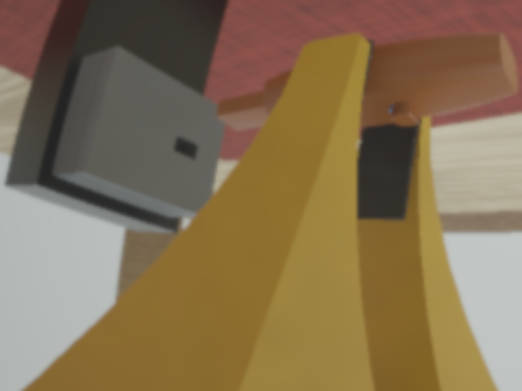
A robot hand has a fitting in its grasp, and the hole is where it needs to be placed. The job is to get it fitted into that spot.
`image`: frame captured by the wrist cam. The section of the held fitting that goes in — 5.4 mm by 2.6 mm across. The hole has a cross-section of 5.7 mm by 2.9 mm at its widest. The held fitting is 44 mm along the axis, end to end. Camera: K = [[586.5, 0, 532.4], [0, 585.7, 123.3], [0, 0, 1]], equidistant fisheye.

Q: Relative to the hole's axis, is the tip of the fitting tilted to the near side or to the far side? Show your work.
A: Tip at (227, 116)
30 mm back along its center line: (406, 81)
If it were straight, that would be at (396, 94)
The difference has a component of 13.4 px to the far side
At about 3.68 px/mm, that's 13.4 / 3.68 = 3.6 mm
Its back end leans asin(3.6 / 30) = 7° that way, so its tip points to the near side
Final answer: near side
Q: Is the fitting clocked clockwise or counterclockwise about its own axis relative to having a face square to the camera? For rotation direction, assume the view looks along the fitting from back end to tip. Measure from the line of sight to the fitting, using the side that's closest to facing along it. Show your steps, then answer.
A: Across its tip, its midline runs from (226, 123) to (228, 108)
Square to the camera, that would run from (228, 124) to (225, 107)
So it's rolled about 31° clockwise
Final answer: clockwise
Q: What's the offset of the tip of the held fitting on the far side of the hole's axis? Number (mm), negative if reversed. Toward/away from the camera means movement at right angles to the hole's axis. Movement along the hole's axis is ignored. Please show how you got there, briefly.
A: Tip at (227, 116), hole at (186, 147)
Gap along the axis ≈ 23.0 mm
Pushed straight in, it lands at (141, 128)
Its miss has a component of 43.0 px to the near side
Scale that way ≈ 4.09 px/mm
Offset = 43.0 / 4.09 = 10.5 mm
Final answer: -10.5
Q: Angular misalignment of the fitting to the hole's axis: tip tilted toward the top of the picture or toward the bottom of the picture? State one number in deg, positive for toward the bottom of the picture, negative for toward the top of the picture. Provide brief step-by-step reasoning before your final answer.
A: Tip at (227, 116)
30 mm back along its center line: (406, 81)
If it were straight, that would be at (396, 94)
The difference has a component of 12.6 px toward the top of the picture
At about 7.83 px/mm, that's 12.6 / 7.83 = 1.6 mm
Its back end leans asin(1.6 / 30) = 3° that way, so its tip points toward the bottom of the picture
Final answer: 3
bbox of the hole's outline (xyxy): [174, 135, 198, 159]
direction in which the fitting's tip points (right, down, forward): [-0.98, 0.14, 0.15]
